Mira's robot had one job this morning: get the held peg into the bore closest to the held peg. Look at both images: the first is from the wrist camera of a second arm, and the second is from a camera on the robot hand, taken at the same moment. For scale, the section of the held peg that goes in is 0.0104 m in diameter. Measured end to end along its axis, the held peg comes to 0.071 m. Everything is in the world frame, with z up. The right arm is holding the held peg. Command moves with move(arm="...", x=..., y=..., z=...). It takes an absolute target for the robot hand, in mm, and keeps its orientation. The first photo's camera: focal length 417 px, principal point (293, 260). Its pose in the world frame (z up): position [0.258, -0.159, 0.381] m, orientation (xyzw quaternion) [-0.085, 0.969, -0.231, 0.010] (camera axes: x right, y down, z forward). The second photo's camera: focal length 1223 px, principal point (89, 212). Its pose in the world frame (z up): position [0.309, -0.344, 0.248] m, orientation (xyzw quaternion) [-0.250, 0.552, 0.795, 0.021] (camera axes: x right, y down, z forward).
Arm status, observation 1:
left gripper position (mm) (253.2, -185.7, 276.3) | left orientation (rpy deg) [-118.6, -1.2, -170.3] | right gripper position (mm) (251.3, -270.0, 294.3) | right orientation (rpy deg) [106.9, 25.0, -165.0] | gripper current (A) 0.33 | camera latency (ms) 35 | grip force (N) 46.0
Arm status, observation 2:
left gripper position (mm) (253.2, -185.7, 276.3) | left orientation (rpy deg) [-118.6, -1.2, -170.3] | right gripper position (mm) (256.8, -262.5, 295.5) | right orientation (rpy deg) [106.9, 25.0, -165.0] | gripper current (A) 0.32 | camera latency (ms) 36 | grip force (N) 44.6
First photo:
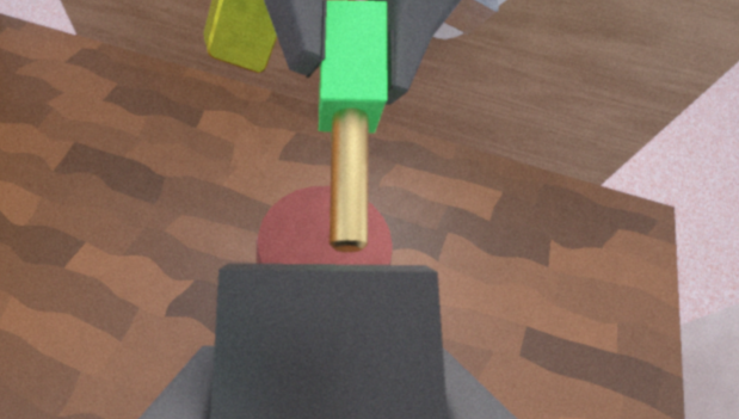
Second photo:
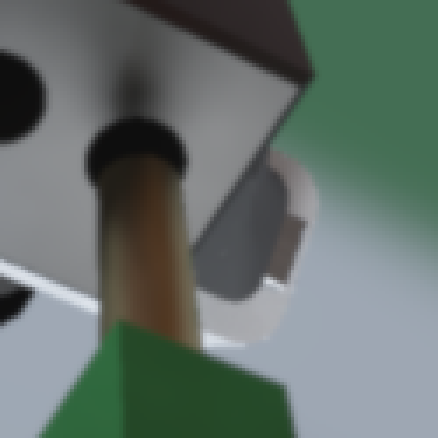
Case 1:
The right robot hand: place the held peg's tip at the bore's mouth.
move(arm="right", x=254.4, y=-253.3, z=295.1)
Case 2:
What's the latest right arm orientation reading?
[106.9, 25.0, -165.0]
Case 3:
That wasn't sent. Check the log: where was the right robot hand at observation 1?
(251.3, -270.0, 294.3)
